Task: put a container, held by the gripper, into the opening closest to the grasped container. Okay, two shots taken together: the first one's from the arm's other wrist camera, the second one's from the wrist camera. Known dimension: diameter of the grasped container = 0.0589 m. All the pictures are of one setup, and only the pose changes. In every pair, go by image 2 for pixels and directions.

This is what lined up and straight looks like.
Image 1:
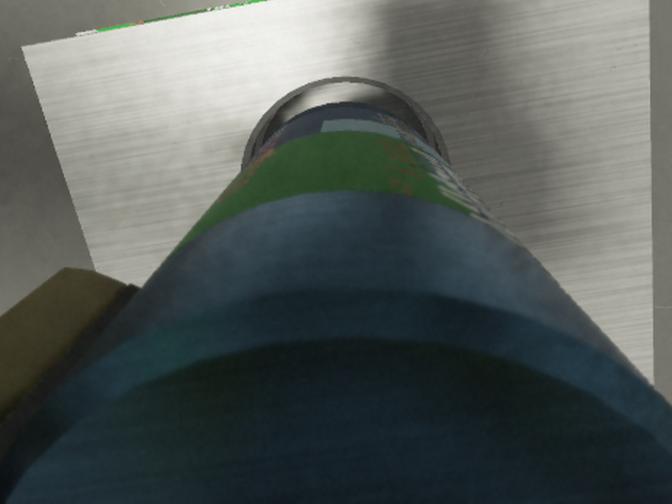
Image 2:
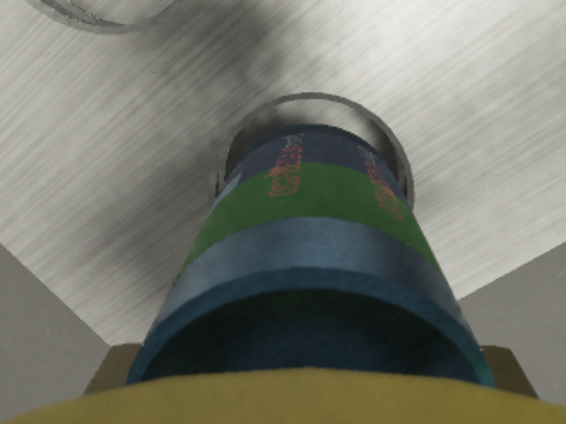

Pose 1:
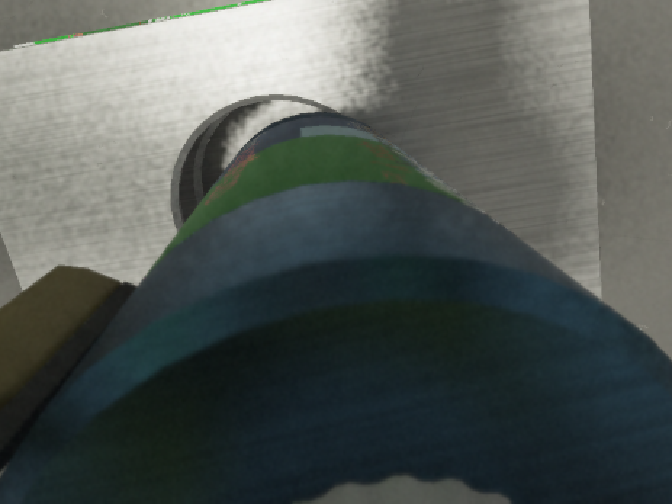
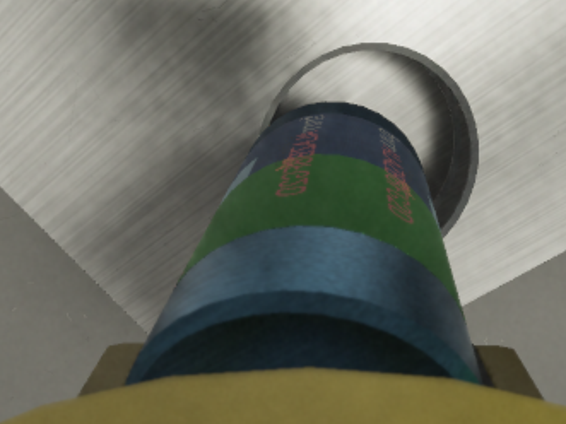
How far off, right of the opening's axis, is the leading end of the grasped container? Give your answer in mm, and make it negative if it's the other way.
-12
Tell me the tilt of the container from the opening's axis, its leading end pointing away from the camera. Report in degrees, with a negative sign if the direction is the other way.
-4
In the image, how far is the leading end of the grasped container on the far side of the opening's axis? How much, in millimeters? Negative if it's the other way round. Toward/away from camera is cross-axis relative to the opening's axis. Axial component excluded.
4

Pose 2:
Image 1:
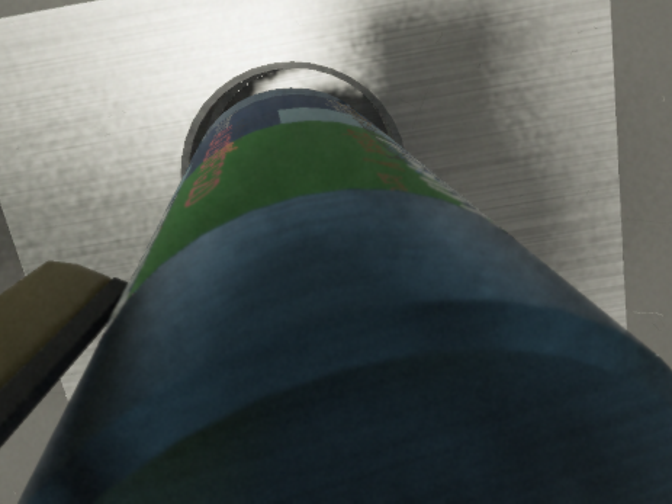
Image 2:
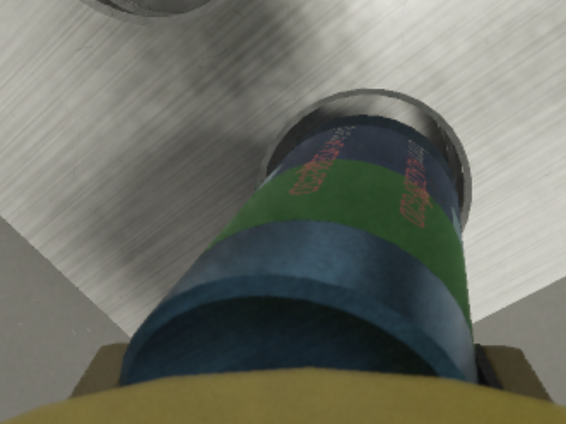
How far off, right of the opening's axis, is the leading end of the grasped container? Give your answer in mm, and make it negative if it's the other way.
0
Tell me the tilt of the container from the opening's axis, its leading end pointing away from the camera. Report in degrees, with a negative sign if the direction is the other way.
3
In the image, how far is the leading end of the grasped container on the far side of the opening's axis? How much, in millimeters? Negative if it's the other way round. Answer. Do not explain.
-1

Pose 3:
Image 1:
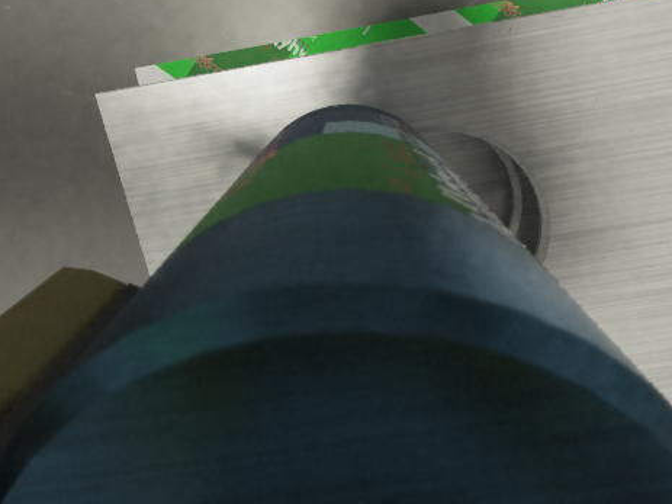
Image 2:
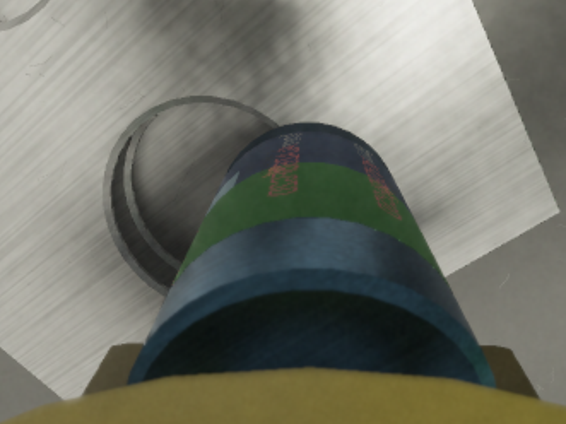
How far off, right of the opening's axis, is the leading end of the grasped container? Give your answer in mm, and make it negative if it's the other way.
30
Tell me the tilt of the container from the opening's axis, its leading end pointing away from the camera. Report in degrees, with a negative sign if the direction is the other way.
0
